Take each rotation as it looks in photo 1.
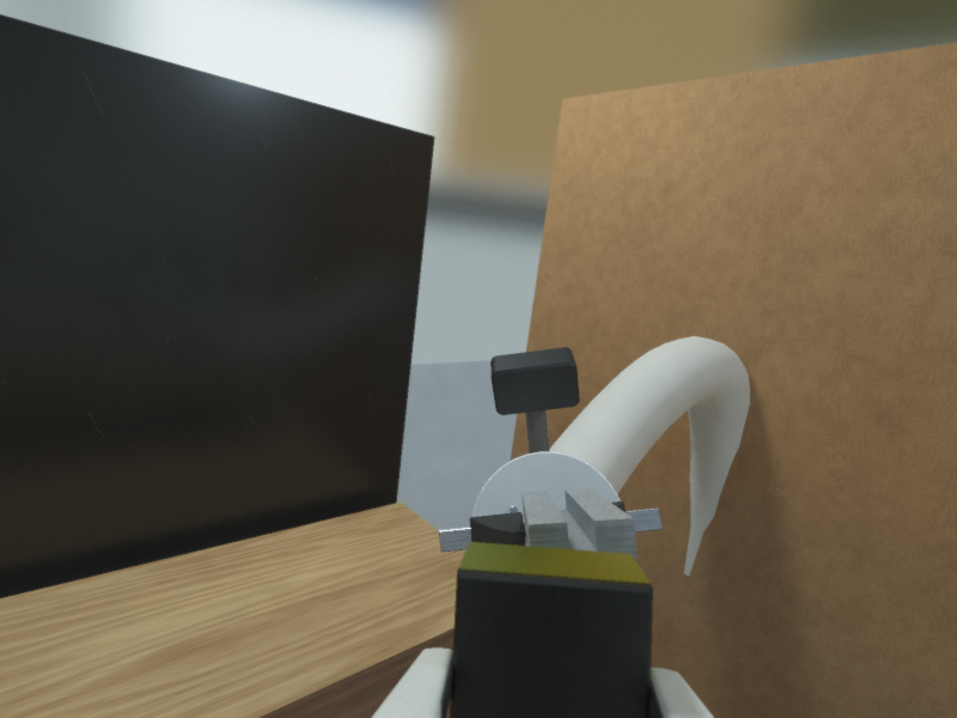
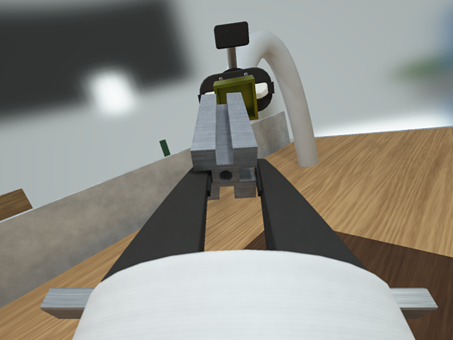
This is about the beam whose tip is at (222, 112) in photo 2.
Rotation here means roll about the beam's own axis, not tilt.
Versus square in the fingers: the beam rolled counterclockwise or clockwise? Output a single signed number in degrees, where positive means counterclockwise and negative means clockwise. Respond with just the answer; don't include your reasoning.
-3
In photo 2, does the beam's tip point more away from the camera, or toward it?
Away
